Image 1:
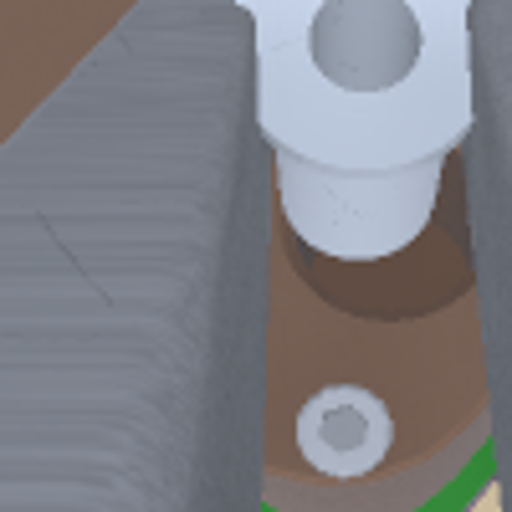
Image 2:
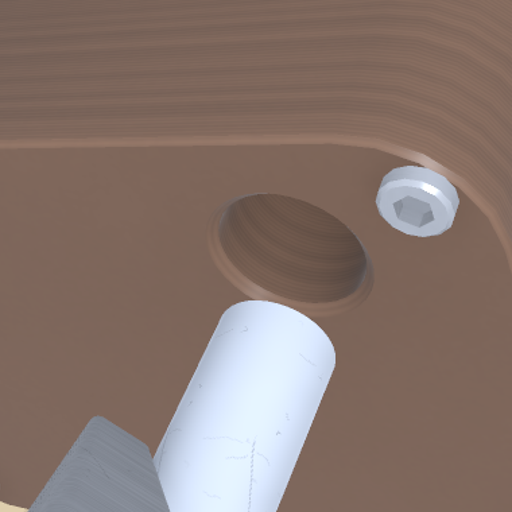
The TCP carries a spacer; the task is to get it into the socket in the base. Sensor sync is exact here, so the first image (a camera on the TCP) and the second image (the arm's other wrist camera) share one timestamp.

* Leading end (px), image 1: [358, 184]
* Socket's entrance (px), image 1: [390, 214]
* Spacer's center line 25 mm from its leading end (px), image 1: [364, 64]
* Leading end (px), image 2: [276, 343]
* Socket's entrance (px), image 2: [288, 257]
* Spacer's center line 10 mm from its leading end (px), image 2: [230, 447]
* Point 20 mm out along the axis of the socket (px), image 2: [199, 463]
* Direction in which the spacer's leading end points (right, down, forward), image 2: [0.39, -0.65, 0.66]
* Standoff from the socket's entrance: 7.6 mm
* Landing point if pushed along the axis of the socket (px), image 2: [306, 271]
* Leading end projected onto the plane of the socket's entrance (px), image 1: [359, 213]
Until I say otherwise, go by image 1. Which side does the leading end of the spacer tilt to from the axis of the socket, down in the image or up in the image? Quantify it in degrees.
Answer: Up, 1 degree
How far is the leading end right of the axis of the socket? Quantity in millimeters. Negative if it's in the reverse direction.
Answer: -1.9
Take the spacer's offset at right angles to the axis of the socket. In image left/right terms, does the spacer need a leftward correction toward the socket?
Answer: No
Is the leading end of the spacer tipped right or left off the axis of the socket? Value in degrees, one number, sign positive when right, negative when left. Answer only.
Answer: -1
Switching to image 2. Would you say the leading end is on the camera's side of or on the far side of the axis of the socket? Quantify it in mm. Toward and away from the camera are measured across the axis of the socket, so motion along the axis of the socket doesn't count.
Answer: Far side, 0.7 mm
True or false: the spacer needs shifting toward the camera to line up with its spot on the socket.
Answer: True
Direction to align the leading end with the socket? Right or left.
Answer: Left
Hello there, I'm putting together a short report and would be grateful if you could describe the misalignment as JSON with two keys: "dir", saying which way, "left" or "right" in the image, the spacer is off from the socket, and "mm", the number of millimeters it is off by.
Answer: {"dir": "right", "mm": 1.7}
